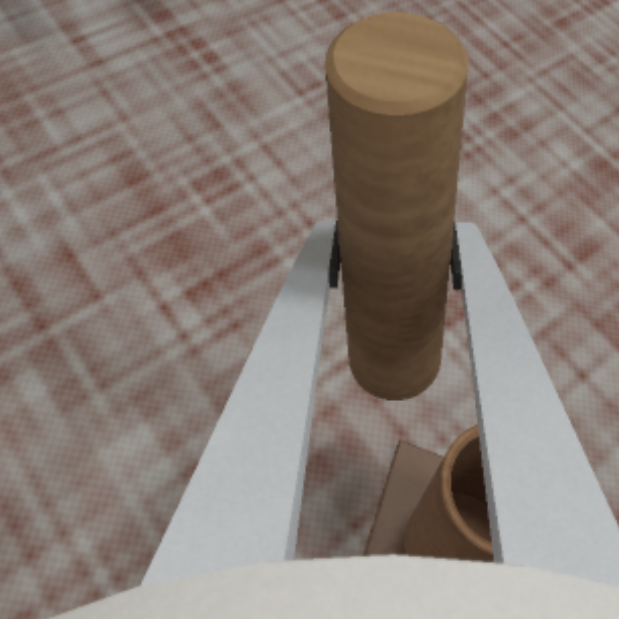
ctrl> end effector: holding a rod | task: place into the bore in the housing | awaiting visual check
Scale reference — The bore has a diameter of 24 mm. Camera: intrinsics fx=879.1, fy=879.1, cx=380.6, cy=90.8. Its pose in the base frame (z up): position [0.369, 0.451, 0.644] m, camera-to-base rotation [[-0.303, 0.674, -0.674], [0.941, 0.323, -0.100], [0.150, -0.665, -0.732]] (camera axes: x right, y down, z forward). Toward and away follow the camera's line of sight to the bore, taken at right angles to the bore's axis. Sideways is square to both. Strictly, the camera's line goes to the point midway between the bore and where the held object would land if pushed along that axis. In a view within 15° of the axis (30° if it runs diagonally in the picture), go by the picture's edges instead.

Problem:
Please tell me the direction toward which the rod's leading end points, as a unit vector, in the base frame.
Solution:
[-0.04, 0.15, -0.99]
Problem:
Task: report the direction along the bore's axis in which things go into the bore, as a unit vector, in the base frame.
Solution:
[0.00, 0.00, -1.00]
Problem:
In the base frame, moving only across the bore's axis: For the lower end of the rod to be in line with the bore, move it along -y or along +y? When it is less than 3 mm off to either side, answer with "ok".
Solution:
+y
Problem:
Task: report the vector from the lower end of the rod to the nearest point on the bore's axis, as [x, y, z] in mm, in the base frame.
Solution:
[14.4, 31.7, 0.0]
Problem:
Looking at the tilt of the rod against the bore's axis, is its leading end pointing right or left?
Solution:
right
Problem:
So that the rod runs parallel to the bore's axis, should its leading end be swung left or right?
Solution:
left
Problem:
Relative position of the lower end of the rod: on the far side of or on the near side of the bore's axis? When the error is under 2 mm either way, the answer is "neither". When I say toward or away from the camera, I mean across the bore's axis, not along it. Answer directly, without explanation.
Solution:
far side
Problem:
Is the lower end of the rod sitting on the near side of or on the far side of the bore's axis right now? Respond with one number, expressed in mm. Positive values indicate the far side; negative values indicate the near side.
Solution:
7.6
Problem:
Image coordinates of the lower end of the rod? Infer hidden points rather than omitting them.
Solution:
(394, 358)
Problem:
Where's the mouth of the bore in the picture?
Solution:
(505, 485)
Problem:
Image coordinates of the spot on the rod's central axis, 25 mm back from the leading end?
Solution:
(395, 303)
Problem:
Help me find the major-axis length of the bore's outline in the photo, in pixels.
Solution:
119 px
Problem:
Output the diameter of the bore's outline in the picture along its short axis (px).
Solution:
101 px
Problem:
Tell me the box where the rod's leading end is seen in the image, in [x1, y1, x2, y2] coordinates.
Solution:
[354, 321, 434, 397]
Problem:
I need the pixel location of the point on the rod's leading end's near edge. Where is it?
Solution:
(374, 392)
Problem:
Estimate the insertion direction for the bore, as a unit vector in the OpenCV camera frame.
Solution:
[-0.15, 0.66, 0.73]
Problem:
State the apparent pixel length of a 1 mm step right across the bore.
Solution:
4.8
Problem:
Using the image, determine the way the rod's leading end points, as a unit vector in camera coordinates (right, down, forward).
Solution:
[0.01, 0.68, 0.74]
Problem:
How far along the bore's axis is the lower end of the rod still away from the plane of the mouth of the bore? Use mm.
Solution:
9.4 mm
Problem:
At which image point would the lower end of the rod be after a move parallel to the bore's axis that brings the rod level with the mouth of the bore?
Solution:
(388, 376)
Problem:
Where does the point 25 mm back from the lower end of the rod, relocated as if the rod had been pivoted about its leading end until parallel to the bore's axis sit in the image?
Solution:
(414, 304)
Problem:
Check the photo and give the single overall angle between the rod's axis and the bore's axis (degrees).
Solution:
9 degrees
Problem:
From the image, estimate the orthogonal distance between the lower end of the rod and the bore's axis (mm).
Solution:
34.9 mm
